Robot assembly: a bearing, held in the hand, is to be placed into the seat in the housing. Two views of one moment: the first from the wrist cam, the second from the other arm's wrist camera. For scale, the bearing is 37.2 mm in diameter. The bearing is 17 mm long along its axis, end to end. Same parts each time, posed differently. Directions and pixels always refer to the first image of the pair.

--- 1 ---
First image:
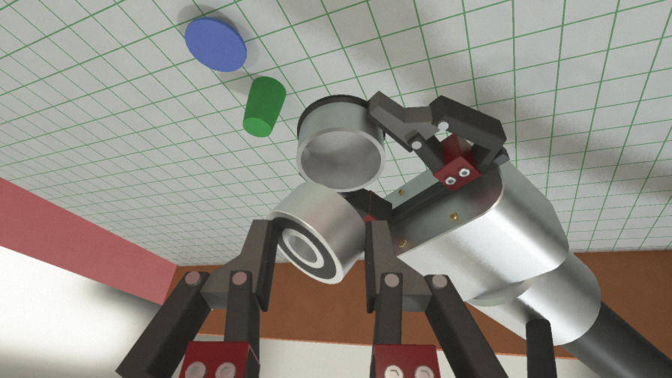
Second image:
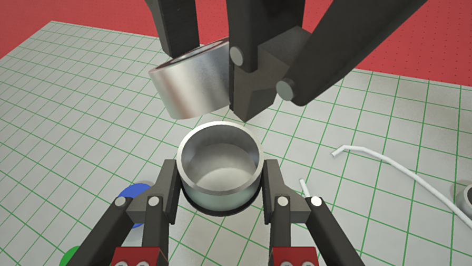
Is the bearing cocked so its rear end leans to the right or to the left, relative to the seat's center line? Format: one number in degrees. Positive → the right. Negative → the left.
-35

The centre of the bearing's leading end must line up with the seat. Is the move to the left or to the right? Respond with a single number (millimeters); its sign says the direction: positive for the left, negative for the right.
-4.3

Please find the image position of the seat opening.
[340, 162]

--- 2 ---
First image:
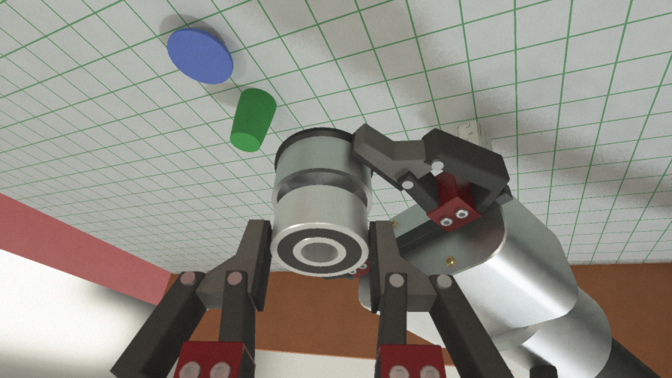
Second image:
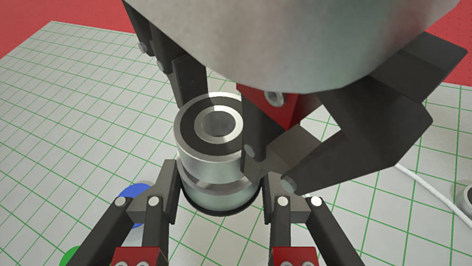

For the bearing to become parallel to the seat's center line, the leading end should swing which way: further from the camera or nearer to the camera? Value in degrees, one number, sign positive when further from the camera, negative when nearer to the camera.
0

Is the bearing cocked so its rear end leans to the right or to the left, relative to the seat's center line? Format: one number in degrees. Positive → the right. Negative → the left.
0

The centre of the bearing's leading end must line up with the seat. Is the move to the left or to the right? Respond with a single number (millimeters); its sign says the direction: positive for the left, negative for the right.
0.0

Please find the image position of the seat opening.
[322, 203]

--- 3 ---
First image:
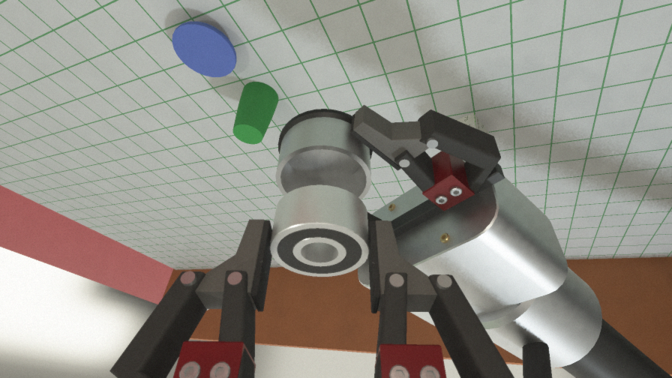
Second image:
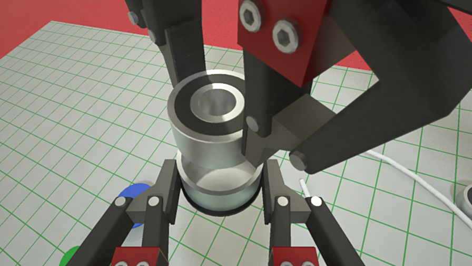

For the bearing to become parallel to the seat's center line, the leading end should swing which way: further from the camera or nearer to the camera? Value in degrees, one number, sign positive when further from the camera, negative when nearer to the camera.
0

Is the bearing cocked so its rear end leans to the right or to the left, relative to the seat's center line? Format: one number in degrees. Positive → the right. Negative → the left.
0

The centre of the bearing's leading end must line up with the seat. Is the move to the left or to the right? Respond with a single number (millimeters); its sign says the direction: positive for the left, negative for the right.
0.0

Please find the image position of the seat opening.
[323, 181]

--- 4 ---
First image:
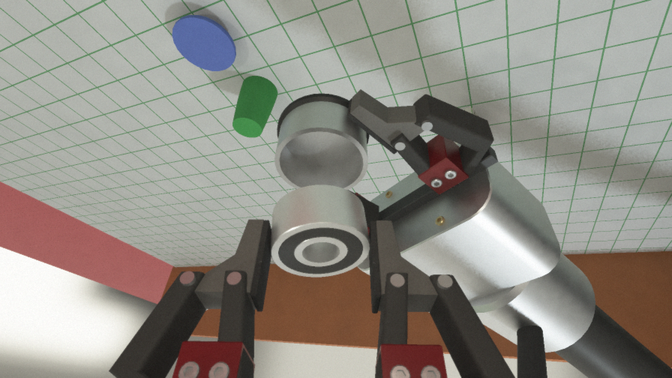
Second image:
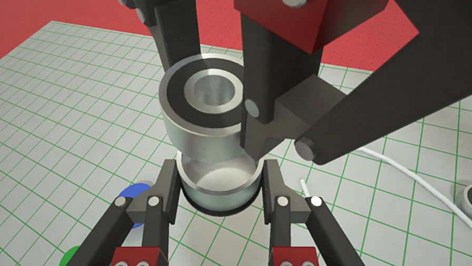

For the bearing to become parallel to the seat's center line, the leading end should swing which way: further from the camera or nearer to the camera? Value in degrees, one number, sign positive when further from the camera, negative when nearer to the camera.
-1

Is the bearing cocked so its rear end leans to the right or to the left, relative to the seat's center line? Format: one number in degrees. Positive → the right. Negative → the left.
6

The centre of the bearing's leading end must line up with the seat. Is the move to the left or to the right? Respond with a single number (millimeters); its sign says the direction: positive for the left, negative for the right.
0.2

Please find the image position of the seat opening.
[321, 164]

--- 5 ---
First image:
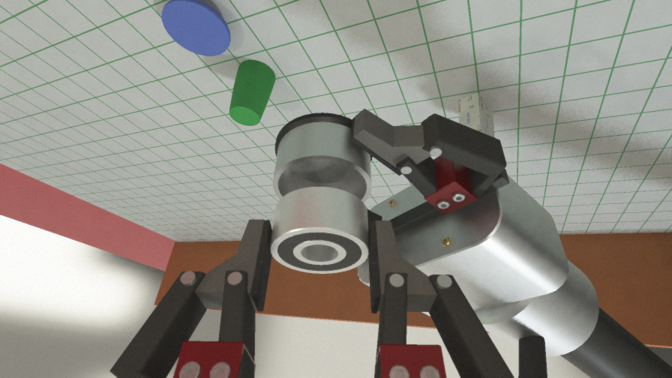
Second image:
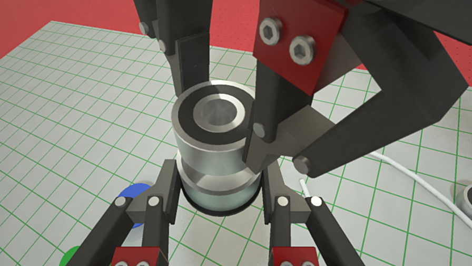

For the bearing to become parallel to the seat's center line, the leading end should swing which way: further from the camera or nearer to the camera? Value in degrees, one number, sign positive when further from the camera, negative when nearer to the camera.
0

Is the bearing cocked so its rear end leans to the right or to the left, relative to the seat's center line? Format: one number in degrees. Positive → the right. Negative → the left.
0

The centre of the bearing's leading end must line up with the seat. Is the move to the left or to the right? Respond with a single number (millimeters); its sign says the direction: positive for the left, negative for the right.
0.1

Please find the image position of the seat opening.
[322, 188]
